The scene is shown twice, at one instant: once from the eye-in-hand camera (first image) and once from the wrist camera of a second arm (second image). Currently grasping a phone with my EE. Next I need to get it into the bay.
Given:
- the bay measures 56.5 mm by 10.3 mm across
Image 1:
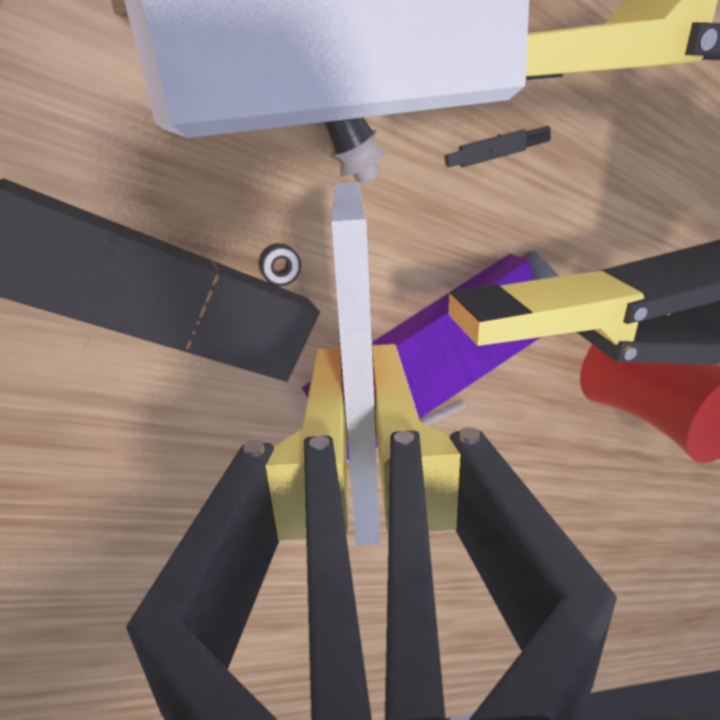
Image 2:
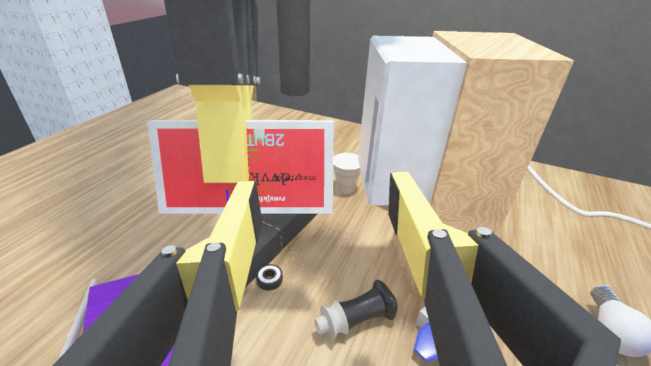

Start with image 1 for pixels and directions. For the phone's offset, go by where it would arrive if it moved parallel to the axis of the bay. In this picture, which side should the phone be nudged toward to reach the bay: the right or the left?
It should be nudged toward the right.
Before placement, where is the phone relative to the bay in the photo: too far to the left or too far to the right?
It's too far to the left.
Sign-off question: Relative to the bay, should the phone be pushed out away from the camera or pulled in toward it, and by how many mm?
In toward the camera, 12.9 mm
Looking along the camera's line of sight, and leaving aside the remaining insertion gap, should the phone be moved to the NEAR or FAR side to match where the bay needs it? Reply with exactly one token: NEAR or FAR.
NEAR
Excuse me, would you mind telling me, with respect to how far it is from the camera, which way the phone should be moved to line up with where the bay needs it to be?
Nearer the camera
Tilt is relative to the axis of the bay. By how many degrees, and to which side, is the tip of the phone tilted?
3° to the right
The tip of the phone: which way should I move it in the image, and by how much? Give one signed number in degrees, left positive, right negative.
3°
